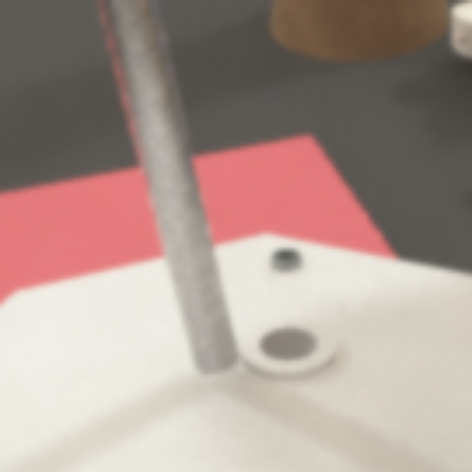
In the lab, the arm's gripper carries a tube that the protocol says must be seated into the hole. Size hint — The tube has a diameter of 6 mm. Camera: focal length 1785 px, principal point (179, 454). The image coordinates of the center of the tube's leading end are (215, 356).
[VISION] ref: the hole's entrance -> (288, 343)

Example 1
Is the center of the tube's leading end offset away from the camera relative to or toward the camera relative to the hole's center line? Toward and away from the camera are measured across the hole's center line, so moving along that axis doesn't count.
Toward
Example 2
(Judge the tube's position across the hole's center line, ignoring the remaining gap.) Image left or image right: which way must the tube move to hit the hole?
Image right
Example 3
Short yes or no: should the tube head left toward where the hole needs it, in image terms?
No
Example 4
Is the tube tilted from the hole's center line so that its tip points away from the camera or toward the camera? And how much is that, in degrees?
Away, 13°
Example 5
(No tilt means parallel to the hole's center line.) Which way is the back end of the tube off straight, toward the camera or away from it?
Toward the camera, by 13°.
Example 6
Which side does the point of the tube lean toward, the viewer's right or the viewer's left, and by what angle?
The viewer's right, 6°
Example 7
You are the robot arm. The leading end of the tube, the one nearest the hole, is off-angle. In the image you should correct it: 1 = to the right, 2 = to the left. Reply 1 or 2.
2
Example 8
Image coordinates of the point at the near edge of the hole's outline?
(289, 360)
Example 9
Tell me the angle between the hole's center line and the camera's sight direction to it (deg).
56°
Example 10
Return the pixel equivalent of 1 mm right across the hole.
7.8
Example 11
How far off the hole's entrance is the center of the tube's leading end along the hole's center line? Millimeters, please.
1.3 mm
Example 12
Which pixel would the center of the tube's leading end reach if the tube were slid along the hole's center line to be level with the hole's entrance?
(216, 365)
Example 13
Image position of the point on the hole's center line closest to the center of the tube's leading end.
(288, 335)
